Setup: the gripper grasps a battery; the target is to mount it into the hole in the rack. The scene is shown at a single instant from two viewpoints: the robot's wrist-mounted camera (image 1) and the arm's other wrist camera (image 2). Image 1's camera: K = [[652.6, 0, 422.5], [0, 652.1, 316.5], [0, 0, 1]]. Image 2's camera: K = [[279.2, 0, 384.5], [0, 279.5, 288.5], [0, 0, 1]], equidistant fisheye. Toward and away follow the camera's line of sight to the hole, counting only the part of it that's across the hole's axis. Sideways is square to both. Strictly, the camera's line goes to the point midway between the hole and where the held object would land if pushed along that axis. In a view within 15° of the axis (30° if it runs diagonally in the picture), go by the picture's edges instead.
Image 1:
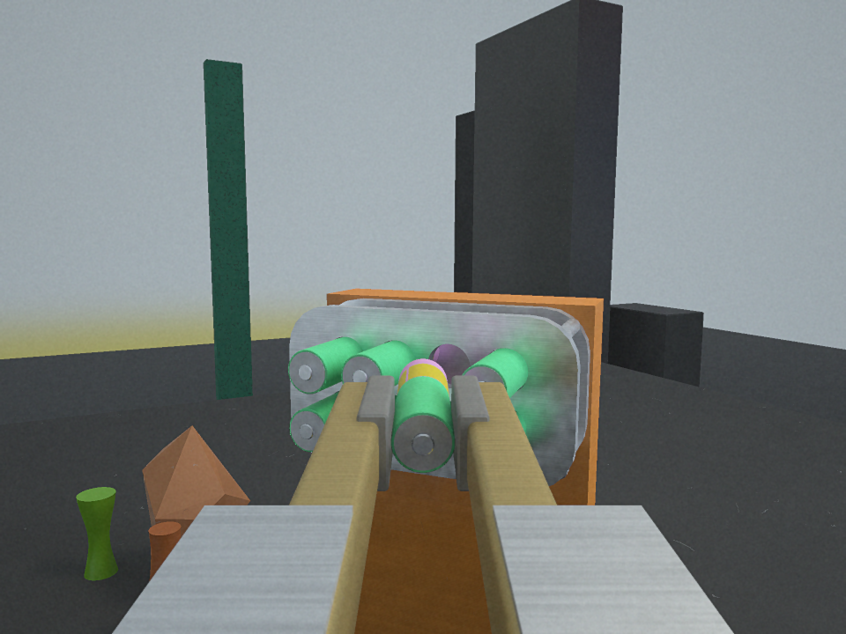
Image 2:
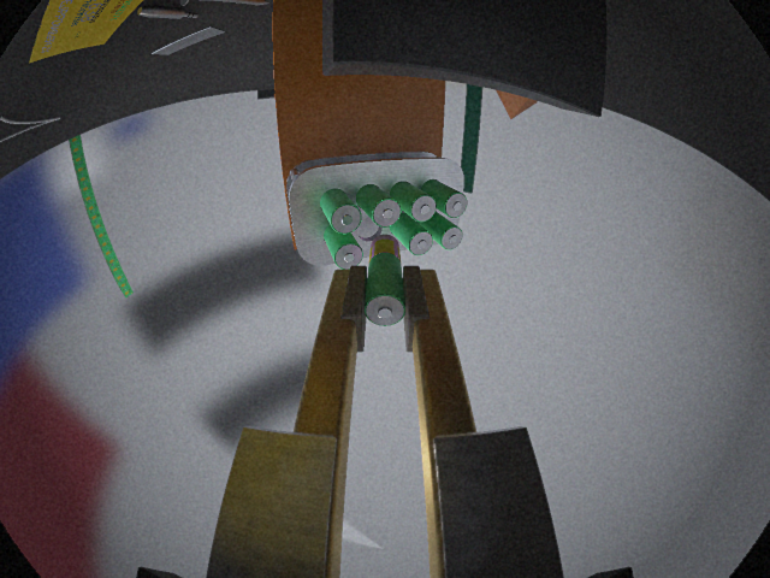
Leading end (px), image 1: [422, 381]
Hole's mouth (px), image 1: [448, 366]
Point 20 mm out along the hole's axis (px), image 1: [426, 378]
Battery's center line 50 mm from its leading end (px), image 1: [422, 443]
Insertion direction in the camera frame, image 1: [0.36, -0.12, 0.92]
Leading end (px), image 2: [385, 247]
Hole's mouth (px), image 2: [369, 229]
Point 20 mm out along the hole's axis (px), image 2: [382, 244]
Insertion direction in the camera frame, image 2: [-0.36, -0.56, 0.75]
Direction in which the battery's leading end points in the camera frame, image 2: [0.00, -0.57, 0.82]
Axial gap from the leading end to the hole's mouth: 23 mm
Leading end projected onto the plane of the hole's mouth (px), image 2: [369, 229]
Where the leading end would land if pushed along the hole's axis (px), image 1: [448, 366]
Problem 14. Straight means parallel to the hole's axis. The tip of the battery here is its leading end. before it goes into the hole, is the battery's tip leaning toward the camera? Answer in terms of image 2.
no
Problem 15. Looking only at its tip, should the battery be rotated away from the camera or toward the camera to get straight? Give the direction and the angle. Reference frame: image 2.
Toward the camera, 14.3°
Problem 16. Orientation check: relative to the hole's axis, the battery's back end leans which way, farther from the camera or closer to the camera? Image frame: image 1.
Closer
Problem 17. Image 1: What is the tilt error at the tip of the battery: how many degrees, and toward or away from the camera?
16.9° away from the camera
